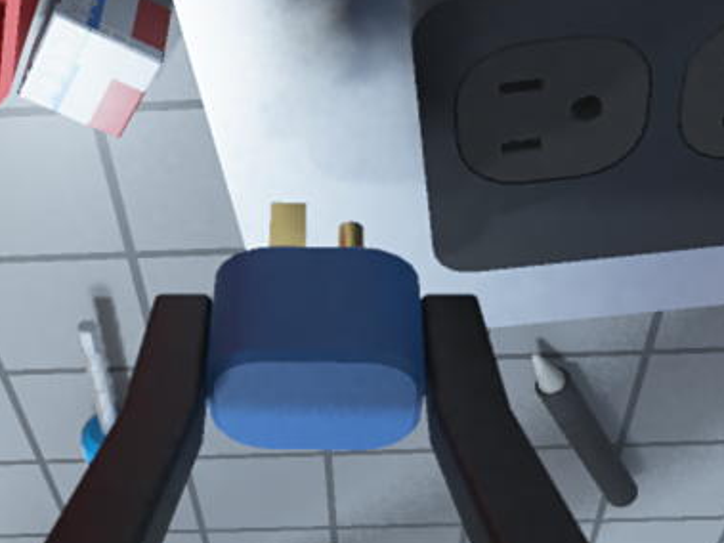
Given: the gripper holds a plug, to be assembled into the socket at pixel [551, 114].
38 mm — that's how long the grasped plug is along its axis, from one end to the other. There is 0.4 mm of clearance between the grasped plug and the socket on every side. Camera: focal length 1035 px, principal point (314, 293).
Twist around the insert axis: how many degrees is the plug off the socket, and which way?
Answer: 9°, clockwise
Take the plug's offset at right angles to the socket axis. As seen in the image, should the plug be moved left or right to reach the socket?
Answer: Right
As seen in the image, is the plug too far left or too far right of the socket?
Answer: Too far left
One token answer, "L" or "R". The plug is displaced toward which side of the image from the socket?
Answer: L
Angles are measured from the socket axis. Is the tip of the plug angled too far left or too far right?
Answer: Too far right
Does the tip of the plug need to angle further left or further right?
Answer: Further left
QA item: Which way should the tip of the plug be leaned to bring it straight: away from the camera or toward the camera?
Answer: The tip should be leaned 6° away from the camera.
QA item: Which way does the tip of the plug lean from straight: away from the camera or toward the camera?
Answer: The tip leans 6° toward the camera.
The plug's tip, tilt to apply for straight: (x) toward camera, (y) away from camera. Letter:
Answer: y
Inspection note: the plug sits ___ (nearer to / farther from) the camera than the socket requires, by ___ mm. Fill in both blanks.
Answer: Farther from, 12.9 mm
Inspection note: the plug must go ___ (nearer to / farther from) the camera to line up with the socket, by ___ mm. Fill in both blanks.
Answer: Nearer to, 12.9 mm
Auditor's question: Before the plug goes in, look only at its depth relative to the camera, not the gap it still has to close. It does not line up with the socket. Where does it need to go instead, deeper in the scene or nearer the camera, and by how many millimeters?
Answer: Nearer the camera, 12.9 mm
